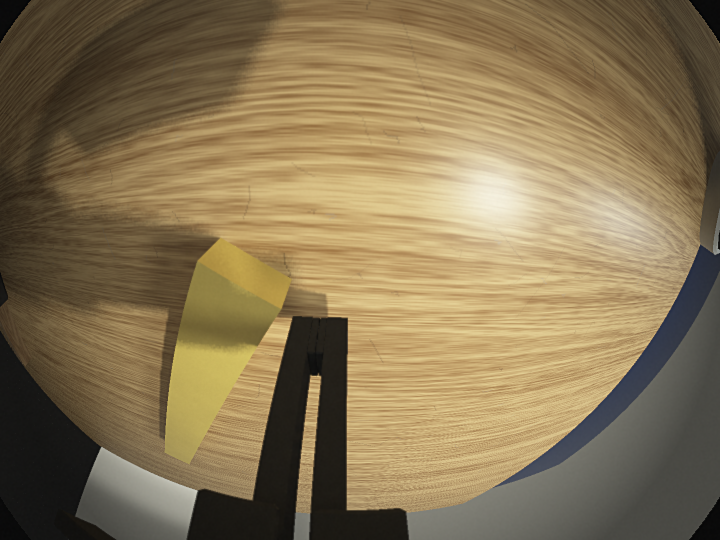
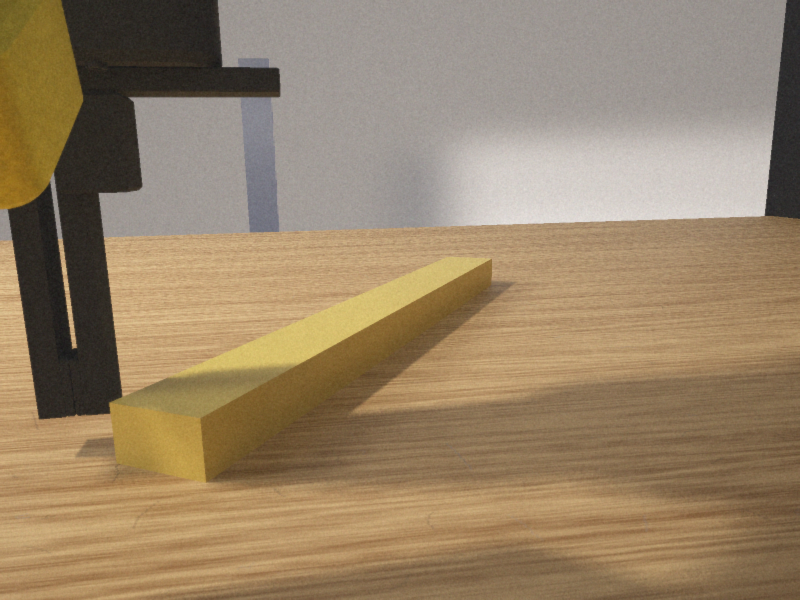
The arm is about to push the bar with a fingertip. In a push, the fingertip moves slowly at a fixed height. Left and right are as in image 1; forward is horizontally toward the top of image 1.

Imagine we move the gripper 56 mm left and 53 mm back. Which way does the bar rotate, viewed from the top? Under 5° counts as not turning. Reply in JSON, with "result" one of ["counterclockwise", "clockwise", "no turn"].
{"result": "no turn"}

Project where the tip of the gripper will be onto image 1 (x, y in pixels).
(227, 397)
